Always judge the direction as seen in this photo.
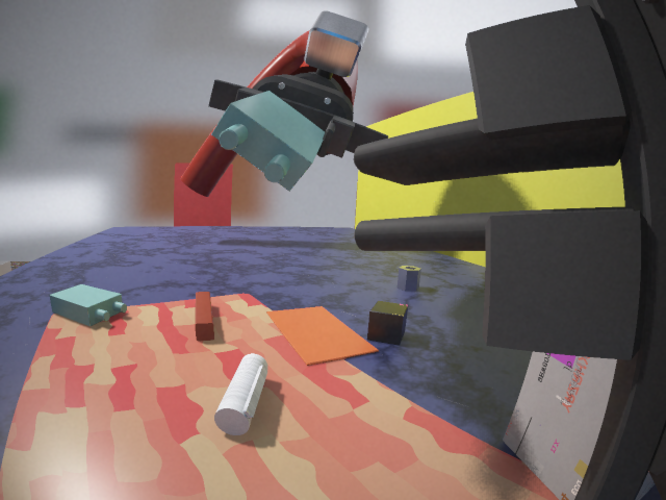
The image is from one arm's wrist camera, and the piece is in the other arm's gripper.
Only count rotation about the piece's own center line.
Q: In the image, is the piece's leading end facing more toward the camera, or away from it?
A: toward

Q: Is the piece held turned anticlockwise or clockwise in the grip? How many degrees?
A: 19° clockwise
